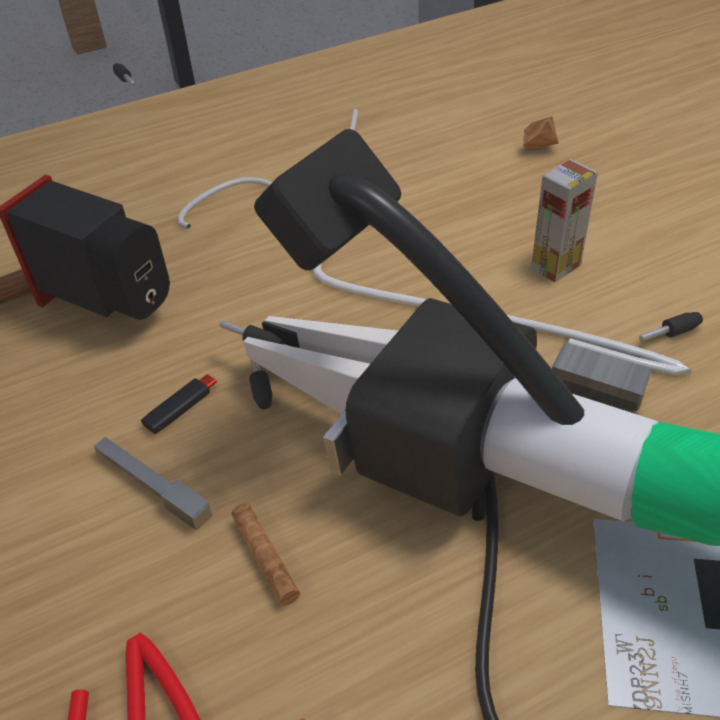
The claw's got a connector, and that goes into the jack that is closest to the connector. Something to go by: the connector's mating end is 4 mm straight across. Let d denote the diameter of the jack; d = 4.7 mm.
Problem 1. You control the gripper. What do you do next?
It's lined up and straight, so slide it straight in.
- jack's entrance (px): (150, 295)
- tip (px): (221, 323)
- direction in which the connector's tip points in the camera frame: [-0.87, -0.33, 0.38]
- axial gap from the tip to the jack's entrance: 49.1 mm
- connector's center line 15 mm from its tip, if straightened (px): (243, 332)
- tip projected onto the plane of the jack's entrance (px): (151, 296)
